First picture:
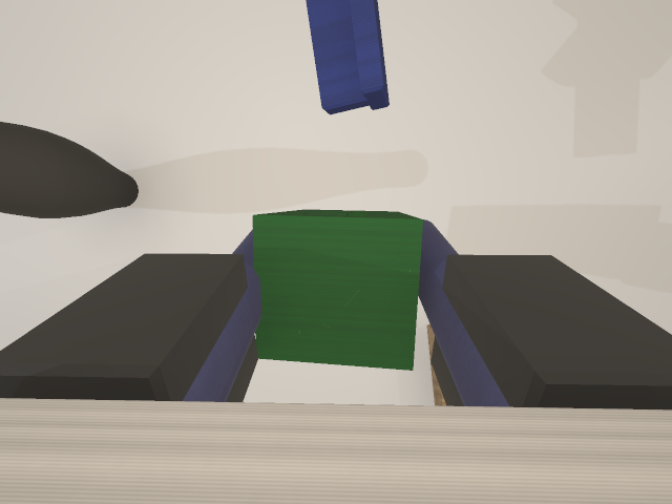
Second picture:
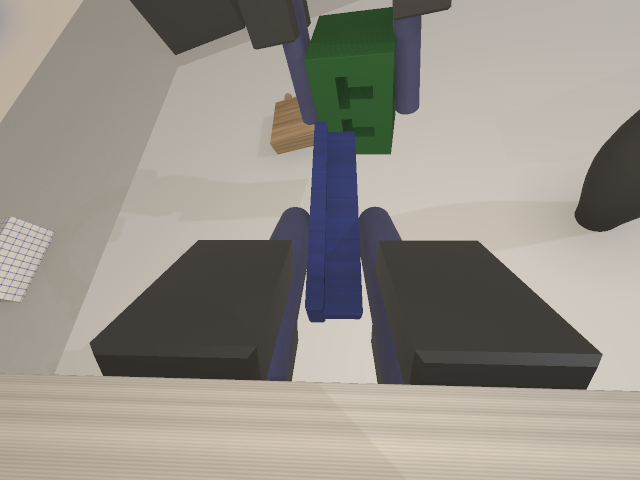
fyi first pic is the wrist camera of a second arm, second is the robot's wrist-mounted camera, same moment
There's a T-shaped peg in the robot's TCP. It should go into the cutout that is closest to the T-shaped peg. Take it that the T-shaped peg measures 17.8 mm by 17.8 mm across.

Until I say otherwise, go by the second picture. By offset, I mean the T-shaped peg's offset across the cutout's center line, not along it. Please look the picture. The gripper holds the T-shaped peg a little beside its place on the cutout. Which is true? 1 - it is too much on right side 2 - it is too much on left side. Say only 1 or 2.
2
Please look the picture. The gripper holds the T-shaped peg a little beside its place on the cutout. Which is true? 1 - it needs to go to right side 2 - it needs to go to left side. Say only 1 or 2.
1
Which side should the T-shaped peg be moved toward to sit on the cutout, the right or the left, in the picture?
right
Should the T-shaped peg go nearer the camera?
Yes
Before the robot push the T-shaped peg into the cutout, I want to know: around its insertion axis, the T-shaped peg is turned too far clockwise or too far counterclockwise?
Too far clockwise
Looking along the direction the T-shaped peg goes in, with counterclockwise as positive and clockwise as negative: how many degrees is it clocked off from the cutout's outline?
-8.4°
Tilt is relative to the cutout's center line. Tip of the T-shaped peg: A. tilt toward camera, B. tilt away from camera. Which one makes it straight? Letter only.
A
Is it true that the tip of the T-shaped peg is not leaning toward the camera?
Yes
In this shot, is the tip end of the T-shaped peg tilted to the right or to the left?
It's tilted to the left.
